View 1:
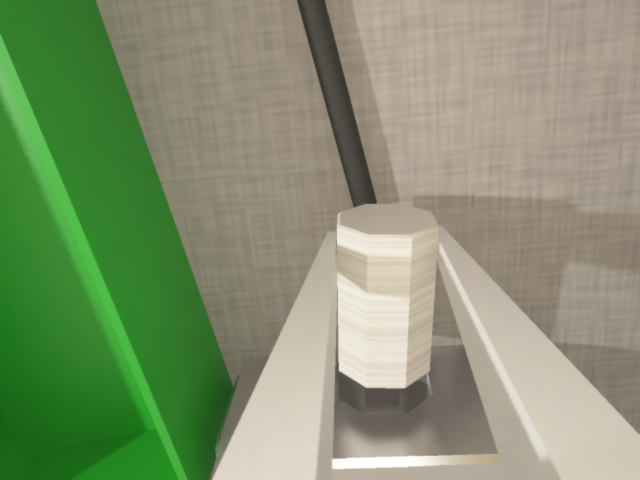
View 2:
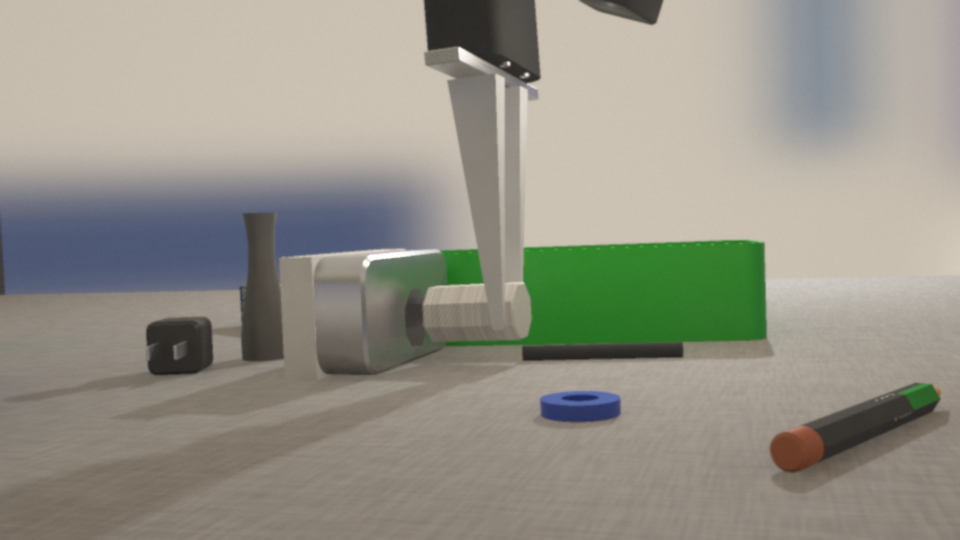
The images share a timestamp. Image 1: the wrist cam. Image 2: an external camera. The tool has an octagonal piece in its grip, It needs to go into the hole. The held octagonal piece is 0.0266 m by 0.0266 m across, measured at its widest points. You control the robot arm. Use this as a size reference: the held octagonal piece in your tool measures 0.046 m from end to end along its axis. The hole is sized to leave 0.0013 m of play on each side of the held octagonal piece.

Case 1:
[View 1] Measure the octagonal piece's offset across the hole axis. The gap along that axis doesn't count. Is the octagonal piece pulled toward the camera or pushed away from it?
pulled

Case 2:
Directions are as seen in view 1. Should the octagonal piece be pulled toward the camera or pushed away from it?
pushed

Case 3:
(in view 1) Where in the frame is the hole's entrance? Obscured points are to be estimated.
[383, 383]

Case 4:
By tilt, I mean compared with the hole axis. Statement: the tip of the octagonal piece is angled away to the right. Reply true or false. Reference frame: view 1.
false

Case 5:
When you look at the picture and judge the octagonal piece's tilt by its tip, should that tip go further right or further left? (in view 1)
The tip should go further right.

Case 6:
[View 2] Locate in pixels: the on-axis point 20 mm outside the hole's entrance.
[454, 318]

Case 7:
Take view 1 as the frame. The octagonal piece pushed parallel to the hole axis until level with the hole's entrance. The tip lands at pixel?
[384, 388]

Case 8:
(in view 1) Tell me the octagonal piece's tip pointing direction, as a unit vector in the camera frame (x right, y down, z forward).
[0.02, 0.93, 0.38]

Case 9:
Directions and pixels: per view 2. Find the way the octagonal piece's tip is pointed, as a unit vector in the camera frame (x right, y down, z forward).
[-0.93, 0.05, 0.37]

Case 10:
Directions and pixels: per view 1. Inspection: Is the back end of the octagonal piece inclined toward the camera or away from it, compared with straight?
The back end is inclined 2° toward the camera.

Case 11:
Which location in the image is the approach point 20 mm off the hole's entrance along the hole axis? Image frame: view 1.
[380, 327]

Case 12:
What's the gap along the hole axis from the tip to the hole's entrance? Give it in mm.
9.3 mm

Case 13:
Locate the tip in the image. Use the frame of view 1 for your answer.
[382, 362]

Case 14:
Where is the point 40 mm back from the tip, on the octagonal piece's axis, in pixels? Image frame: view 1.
[385, 240]

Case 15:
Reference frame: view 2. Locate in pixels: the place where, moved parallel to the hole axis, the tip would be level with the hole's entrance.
[416, 314]

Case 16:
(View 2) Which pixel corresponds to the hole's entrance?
[416, 318]

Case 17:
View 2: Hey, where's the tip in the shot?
[433, 313]

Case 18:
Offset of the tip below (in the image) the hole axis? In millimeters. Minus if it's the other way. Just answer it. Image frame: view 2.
-2.2

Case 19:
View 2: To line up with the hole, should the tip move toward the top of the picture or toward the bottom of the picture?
down
